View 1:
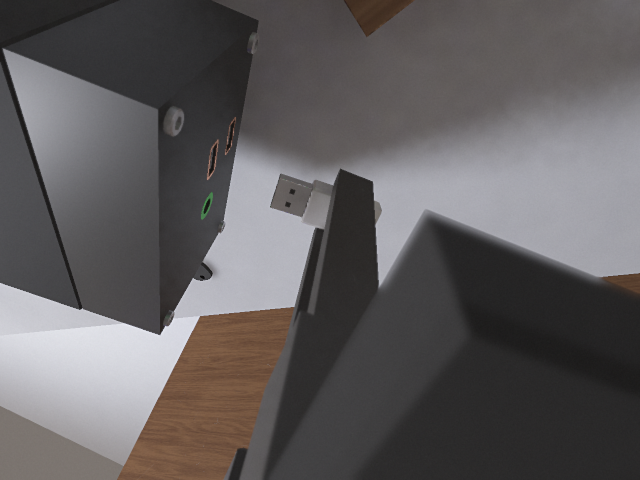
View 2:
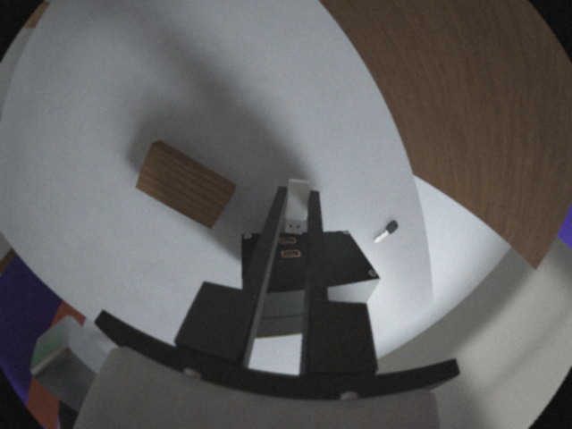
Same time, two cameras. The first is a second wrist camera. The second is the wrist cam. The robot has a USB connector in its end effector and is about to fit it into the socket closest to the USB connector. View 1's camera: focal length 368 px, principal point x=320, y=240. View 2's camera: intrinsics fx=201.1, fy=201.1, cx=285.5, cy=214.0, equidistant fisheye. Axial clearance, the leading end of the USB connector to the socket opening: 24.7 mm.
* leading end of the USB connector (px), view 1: x=275, y=190
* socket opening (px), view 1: x=212, y=160
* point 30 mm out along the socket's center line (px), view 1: x=291, y=190
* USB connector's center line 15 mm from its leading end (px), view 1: x=315, y=203
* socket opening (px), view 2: x=290, y=253
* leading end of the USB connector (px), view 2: x=293, y=232
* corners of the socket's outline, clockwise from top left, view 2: x=282, y=251, x=297, y=251, x=299, y=255, x=283, y=256
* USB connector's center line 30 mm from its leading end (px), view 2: x=298, y=192
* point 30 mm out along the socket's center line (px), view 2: x=294, y=222
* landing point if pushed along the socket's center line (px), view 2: x=290, y=257
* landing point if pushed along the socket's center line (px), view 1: x=207, y=164

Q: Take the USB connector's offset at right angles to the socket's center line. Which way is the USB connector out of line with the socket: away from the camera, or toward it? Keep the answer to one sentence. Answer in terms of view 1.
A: It is out of line toward the camera.

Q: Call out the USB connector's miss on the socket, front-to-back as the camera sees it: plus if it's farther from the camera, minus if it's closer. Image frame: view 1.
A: -4.2 mm

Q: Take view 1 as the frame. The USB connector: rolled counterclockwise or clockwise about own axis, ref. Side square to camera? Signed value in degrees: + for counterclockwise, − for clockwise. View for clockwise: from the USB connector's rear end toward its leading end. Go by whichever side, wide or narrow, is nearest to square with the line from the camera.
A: 25

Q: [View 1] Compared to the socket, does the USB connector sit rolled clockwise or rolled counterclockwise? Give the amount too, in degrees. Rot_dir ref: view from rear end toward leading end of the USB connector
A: clockwise, 16 degrees

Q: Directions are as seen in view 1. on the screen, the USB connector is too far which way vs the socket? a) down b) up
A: a

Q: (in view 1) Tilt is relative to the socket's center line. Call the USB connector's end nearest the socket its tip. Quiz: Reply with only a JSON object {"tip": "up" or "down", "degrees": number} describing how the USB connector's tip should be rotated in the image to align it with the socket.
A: {"tip": "up", "degrees": 3}

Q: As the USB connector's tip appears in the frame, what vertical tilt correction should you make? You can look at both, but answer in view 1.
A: Tip tilted up

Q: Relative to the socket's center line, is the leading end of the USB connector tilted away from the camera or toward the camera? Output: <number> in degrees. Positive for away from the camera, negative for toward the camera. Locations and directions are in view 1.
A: -6

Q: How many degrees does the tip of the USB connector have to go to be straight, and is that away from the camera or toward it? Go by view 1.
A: 6°, away from the camera
